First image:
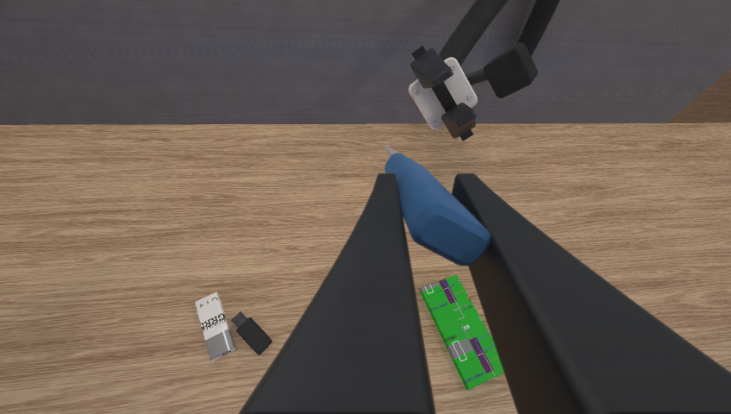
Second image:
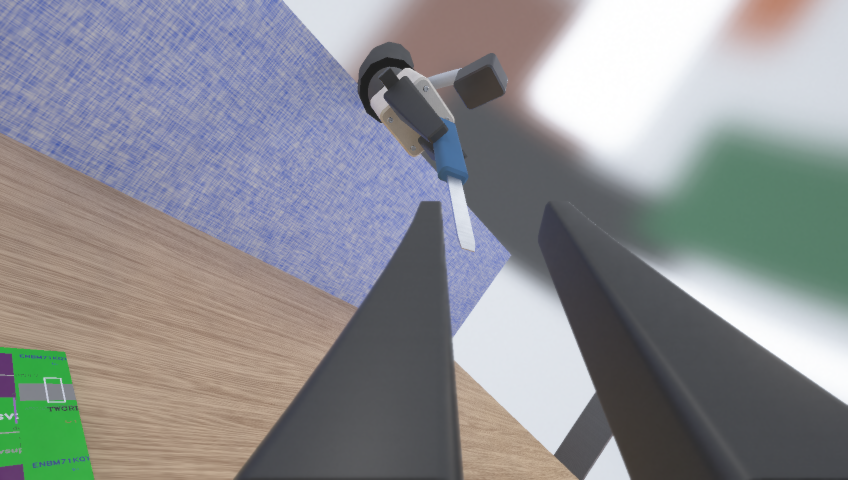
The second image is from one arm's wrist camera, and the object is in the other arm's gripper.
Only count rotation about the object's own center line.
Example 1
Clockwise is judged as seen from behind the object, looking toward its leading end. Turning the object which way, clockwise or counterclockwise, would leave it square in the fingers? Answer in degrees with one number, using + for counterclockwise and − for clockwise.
30
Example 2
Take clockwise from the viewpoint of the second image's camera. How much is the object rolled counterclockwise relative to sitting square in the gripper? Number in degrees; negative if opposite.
30
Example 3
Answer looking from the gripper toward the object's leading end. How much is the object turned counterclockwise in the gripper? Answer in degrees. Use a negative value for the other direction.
-30
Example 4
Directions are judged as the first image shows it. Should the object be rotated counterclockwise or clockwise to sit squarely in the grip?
Counterclockwise
